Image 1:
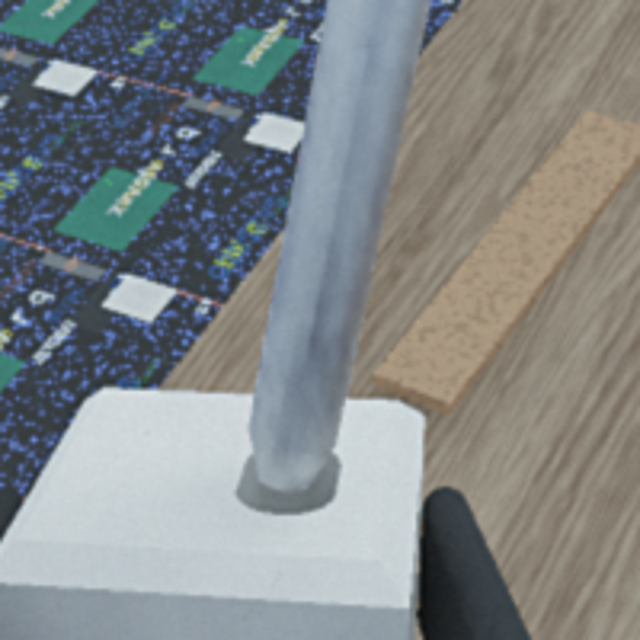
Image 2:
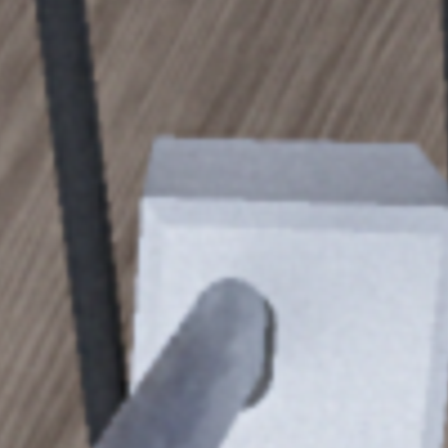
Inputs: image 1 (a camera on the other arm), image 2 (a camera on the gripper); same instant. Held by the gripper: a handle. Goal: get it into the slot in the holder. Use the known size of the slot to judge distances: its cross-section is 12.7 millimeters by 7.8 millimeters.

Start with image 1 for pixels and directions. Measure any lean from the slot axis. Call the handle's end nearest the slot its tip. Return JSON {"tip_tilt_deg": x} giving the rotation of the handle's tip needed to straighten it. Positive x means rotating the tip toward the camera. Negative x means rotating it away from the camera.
{"tip_tilt_deg": -4}
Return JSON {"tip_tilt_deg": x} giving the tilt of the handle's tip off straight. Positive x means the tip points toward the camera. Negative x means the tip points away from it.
{"tip_tilt_deg": 4}
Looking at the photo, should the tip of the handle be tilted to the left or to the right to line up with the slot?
To the right.
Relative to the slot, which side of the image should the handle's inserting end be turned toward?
Right
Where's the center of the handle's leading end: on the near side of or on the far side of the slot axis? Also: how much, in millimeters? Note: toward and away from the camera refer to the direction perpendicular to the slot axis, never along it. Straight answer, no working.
near side, 3.0 mm
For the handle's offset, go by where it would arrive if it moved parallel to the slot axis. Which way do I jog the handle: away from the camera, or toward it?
away
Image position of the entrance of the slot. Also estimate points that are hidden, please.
(289, 477)
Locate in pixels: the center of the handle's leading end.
(285, 473)
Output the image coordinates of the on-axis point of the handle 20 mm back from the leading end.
(336, 218)
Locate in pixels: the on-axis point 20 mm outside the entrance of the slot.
(289, 232)
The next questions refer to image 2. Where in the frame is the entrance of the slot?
(234, 350)
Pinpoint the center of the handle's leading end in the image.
(236, 324)
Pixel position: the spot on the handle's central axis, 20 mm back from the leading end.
(198, 386)
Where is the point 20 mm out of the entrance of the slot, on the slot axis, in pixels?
(237, 397)
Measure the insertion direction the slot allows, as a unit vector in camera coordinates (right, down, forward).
[0.19, -0.30, 0.94]
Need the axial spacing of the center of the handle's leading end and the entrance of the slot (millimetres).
1.9 mm
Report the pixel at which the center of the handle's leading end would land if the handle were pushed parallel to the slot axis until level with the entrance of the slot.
(236, 320)
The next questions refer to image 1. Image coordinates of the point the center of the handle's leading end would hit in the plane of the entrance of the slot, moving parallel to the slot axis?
(285, 495)
